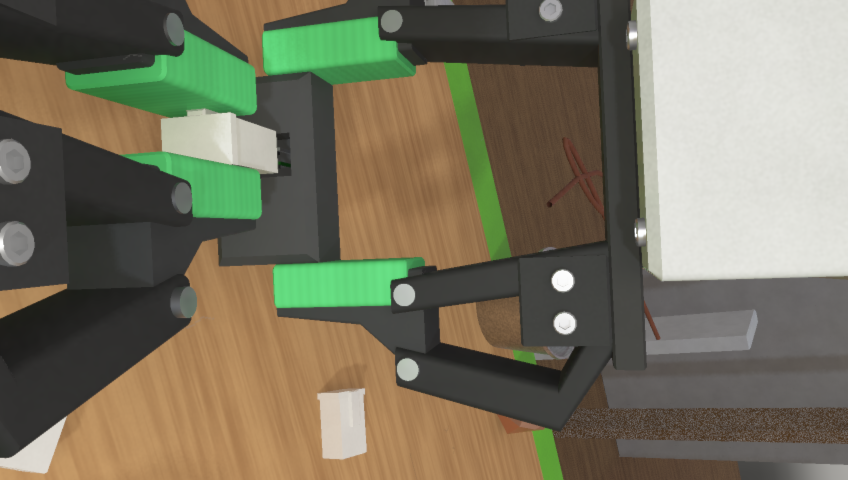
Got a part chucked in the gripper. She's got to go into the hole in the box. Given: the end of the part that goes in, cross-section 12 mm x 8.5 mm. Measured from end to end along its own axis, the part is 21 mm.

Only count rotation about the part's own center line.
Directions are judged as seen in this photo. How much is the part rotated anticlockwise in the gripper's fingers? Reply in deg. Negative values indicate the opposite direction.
0
